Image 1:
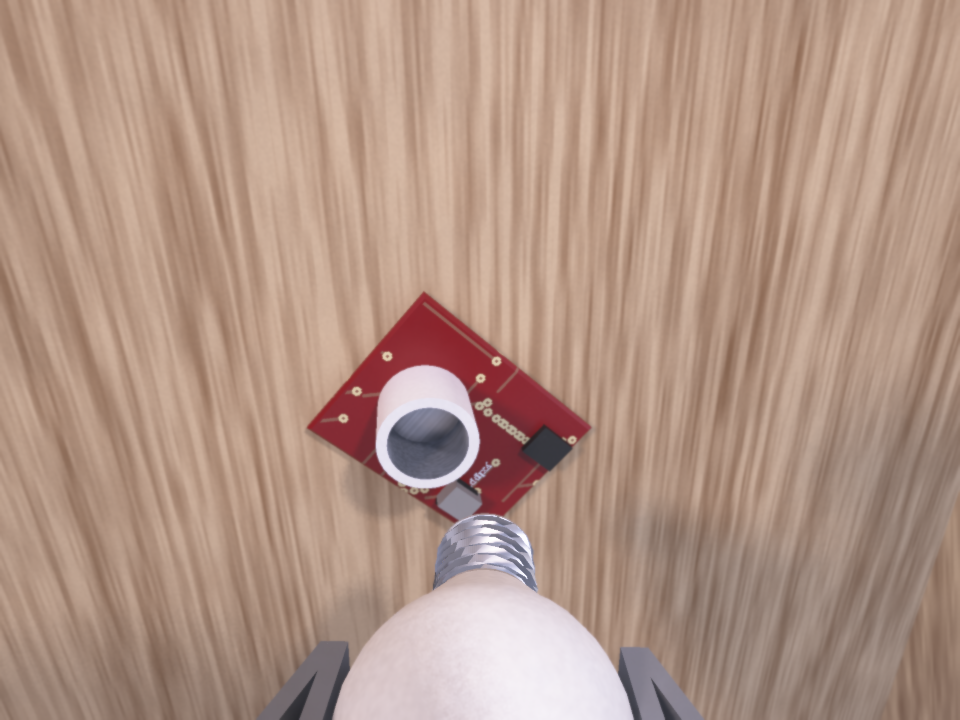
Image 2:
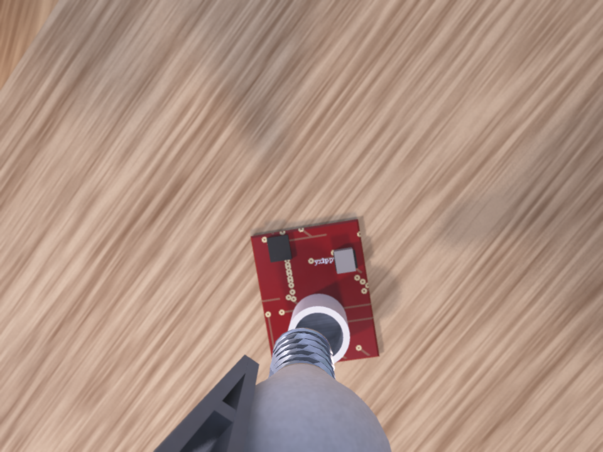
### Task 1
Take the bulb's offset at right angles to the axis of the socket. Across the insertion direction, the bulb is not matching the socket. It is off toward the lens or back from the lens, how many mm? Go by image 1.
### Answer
Back from the lens, 4 mm.

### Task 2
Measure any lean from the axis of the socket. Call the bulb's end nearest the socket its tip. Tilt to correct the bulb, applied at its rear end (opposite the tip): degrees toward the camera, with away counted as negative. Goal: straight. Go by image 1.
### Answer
-8°

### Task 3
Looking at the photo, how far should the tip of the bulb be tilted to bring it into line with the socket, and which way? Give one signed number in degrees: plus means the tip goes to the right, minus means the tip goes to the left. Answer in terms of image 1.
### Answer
-8°

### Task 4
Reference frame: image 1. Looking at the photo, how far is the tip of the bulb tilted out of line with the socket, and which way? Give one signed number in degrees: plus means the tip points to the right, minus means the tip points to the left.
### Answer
8°

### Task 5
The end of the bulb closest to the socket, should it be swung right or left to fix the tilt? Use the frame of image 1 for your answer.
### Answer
It should be swung left.

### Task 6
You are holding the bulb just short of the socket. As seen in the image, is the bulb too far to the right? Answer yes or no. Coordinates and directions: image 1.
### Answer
Yes
